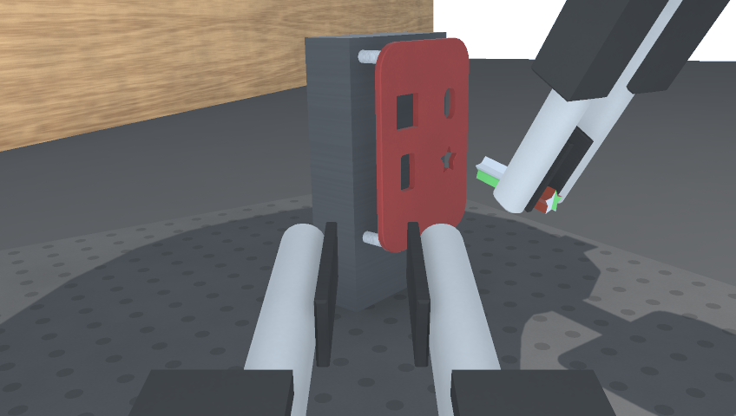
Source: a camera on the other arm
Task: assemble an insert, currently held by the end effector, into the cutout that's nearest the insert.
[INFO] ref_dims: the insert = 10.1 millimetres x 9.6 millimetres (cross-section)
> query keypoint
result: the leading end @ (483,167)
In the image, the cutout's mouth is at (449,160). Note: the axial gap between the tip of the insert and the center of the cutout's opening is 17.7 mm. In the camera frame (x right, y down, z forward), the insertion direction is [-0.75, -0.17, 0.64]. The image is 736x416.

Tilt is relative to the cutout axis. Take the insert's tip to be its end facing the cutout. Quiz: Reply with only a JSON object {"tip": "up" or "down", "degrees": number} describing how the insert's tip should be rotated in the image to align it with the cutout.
{"tip": "down", "degrees": 14}
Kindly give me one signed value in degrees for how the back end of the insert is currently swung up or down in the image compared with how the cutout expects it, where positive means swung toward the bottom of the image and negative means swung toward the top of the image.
+14°
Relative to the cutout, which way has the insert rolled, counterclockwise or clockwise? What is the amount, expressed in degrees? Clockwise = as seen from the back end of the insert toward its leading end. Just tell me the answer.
0°
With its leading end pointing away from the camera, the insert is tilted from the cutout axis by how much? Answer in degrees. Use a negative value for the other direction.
9
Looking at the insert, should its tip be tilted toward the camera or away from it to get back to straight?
toward
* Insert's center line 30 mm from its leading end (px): (536,194)
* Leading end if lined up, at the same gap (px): (483,165)
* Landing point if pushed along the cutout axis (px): (448,162)
